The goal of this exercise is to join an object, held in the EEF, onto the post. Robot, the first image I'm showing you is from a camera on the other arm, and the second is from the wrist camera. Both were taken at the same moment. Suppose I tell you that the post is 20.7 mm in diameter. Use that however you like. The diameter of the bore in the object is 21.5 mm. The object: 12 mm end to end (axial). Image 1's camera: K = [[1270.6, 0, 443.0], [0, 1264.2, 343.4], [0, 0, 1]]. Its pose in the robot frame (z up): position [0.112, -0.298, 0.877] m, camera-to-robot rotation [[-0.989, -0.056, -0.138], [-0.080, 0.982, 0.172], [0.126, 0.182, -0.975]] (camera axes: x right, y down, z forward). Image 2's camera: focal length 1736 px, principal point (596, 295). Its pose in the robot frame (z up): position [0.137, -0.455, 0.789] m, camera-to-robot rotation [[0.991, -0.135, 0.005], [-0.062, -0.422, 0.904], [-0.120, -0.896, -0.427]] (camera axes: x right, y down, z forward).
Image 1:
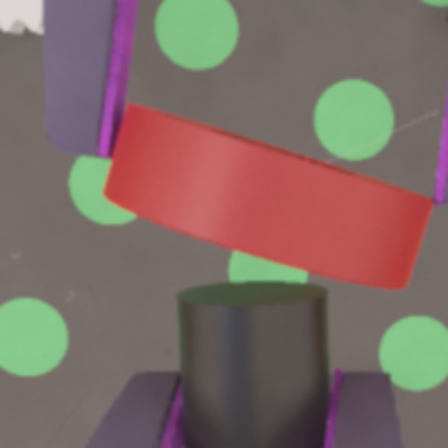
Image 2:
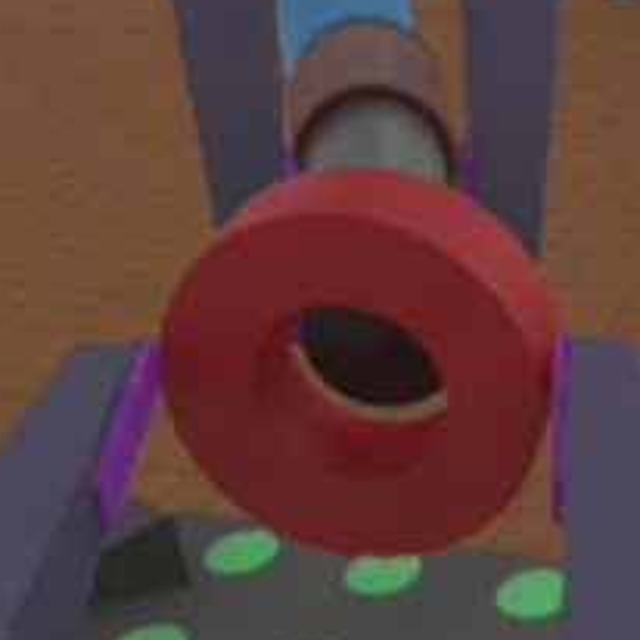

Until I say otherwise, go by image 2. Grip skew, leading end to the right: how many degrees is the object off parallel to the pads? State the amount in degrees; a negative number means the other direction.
10

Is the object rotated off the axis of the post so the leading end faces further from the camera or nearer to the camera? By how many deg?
4° nearer

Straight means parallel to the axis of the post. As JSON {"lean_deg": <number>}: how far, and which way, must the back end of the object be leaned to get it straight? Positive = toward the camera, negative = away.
{"lean_deg": 4}

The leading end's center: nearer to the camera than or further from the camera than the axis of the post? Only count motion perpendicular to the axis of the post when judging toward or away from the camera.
nearer

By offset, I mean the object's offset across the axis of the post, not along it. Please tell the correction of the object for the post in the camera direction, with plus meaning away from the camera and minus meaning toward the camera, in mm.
+2.1 mm
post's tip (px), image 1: (252, 292)
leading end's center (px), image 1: (257, 240)
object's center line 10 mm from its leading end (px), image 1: (279, 169)
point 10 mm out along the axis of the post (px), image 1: (250, 220)
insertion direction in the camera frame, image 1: [0.01, 0.98, 0.21]
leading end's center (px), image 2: (380, 338)
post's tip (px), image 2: (389, 327)
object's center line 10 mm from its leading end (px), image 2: (354, 382)
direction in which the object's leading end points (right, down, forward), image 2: [0.17, -0.45, 0.88]
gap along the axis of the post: 7.5 mm
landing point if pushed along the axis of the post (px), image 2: (378, 312)
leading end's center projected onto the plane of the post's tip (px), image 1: (259, 295)
